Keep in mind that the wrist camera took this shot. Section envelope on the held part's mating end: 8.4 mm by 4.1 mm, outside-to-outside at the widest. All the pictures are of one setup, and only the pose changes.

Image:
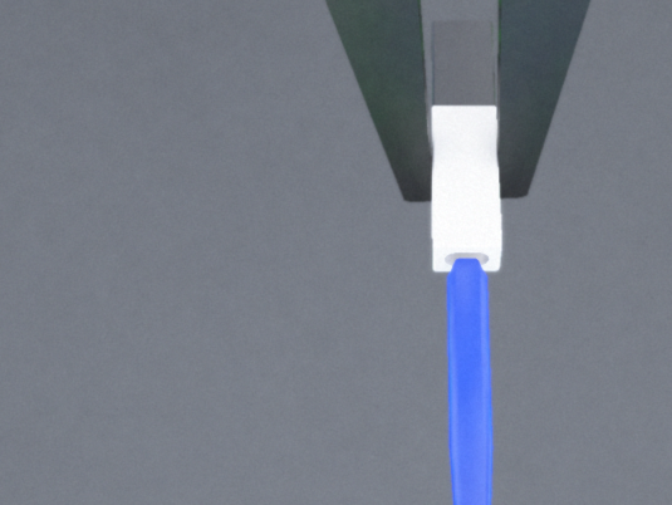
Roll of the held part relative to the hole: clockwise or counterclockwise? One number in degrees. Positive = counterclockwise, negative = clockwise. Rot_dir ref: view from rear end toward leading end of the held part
0
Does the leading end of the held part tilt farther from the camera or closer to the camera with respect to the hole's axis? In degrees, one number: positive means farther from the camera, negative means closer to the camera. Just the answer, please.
0
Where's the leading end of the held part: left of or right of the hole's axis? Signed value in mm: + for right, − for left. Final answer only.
0.0

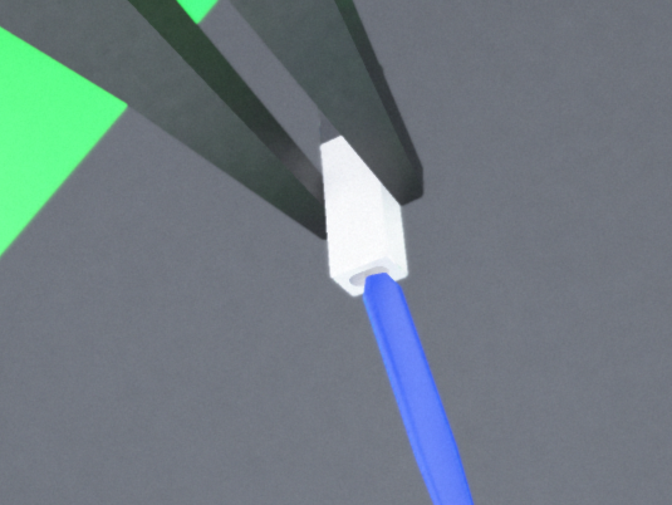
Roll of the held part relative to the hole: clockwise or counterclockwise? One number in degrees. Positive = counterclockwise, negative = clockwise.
-31
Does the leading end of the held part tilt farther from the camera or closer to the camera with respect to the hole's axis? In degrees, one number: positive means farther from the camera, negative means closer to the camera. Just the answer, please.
-1
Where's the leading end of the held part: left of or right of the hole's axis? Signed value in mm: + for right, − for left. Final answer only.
1.5

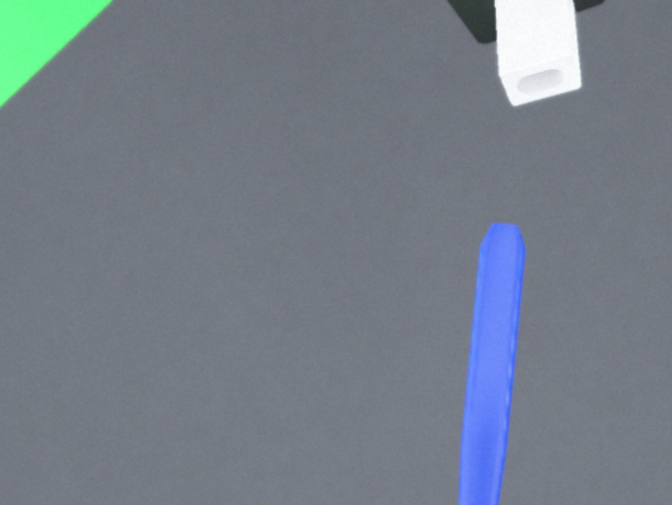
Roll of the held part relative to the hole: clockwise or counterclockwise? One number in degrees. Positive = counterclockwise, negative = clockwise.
-18
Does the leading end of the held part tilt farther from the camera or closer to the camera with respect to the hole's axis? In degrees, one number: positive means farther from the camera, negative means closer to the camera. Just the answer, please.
-16
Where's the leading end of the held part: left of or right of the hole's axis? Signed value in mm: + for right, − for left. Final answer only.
-8.4

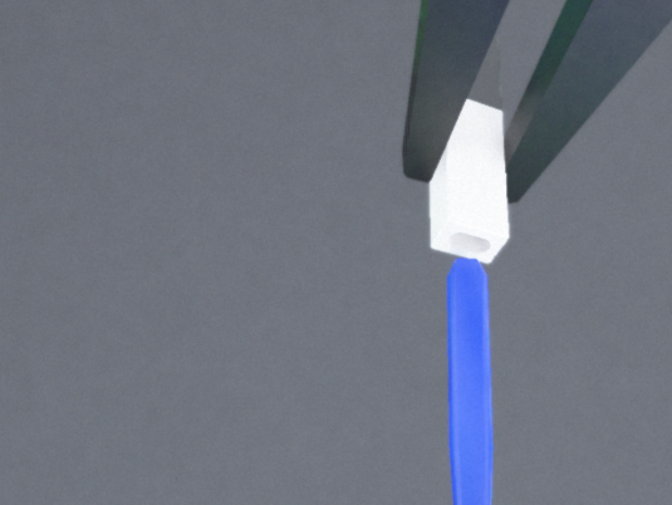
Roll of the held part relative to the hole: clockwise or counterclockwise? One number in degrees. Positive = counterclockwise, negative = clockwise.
23
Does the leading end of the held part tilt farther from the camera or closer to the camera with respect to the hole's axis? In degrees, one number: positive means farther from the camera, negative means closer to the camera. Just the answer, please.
-5
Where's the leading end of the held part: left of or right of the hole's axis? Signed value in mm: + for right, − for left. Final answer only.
-0.6

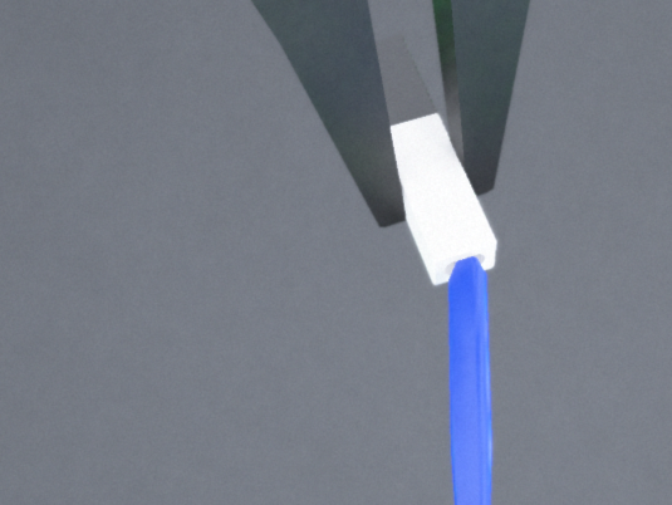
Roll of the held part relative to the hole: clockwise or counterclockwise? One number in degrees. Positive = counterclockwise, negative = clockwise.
28
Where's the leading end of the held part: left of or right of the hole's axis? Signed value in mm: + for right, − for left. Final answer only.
0.7
